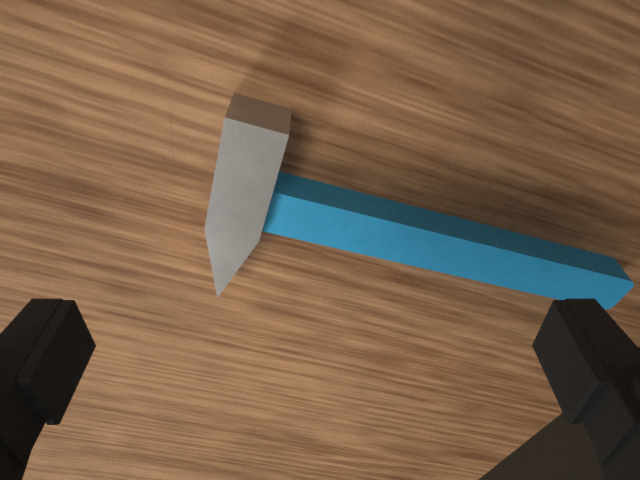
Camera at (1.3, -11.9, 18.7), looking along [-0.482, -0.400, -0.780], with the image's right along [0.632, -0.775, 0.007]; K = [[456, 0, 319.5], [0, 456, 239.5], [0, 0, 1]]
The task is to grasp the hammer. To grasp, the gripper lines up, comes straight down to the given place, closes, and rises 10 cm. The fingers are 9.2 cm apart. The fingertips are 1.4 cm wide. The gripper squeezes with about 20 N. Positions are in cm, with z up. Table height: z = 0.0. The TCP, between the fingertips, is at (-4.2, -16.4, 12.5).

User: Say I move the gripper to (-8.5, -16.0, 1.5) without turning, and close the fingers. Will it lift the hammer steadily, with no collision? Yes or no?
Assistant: Yes

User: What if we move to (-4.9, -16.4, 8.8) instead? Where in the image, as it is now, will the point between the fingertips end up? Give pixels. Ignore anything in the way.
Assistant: (300, 231)

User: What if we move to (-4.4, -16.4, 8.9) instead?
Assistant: (309, 223)
